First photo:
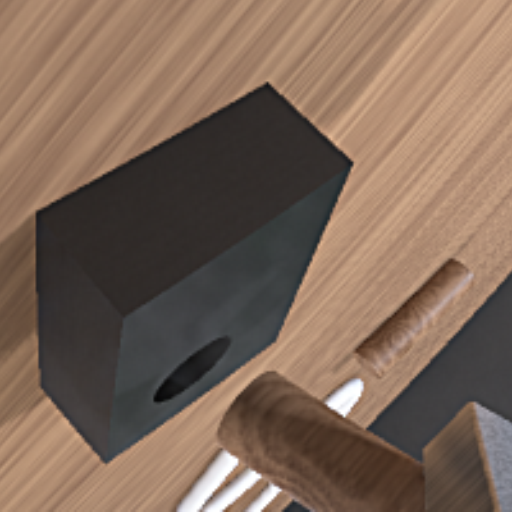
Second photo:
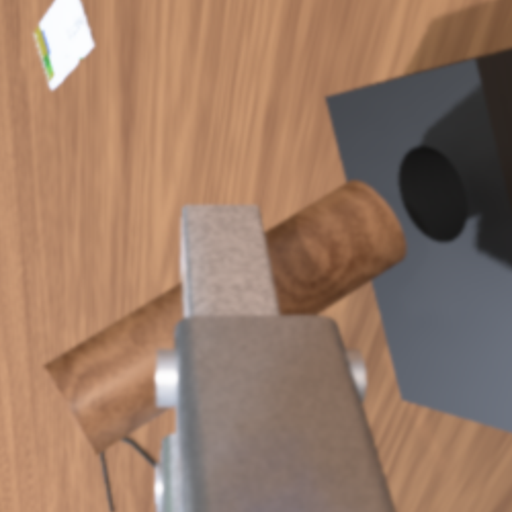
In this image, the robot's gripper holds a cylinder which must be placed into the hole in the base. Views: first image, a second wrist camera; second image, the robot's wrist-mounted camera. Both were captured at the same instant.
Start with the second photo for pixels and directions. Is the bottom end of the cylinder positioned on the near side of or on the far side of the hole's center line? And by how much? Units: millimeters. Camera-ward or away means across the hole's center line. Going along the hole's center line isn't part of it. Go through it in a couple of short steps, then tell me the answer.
The second photo: tip at (373, 221), hole at (431, 194)
The first photo: tip at (248, 409), hole at (193, 370)
Let g be the gap along the axis, d the offset away from the second photo's camera, and s the offset downward in the second photo
s ≈ 1.0 mm
In the second photo it looks 8.1 mm out along the axis: 0.8 g + 0.6 d = 8.1
In the first photo it looks 1.7 mm across the axis (right is positive): 0.98 d + 0.18 s = 1.7
Solving: g = 9.0 mm, d = 1.6 mm
=> far side, 1.6 mm

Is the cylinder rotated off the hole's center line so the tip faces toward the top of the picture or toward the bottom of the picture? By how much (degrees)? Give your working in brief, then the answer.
Tip at (373, 221)
30 mm back along its center line: (187, 336)
If it were straight, that would be at (175, 288)
The difference has a component of 51.2 px toward the bottom of the picture
At about 8.01 px/mm, that's 51.2 / 8.01 = 6.4 mm
Its back end leans asin(6.4 / 30) = 12° that way, so its tip points toward the top of the picture
=> up, 12 deg

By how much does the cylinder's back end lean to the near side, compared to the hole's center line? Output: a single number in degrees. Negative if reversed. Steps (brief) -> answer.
If it were straight, the cylinder would be seen about 57° from end-on
It's seen about 66° from end-on
Its back end leans 66 - 57 = 9° to the far side, so its tip points to the near side
=> -9
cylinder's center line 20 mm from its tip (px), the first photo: (376, 494)
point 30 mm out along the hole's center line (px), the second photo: (240, 257)
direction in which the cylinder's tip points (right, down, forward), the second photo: [0.85, -0.49, 0.21]
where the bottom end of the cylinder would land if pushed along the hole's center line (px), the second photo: (427, 203)
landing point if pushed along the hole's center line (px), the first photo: (201, 361)
